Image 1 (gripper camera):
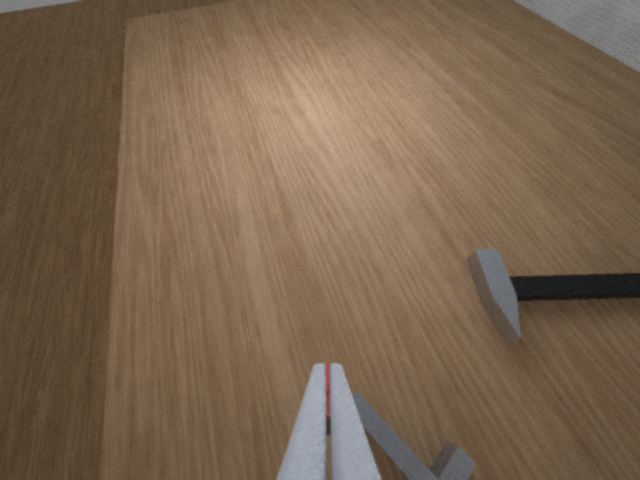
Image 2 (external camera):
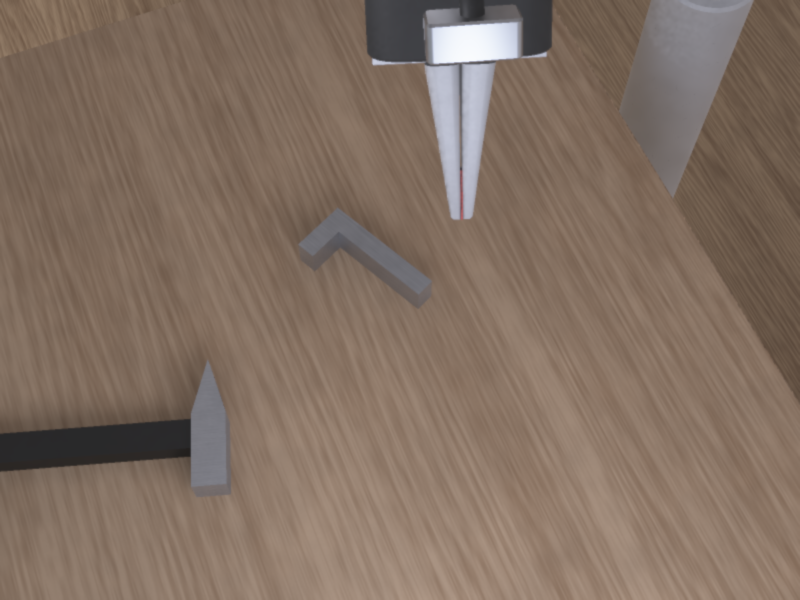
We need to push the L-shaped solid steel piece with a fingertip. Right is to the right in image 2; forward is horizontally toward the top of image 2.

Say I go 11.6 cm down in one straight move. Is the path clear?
Yes.
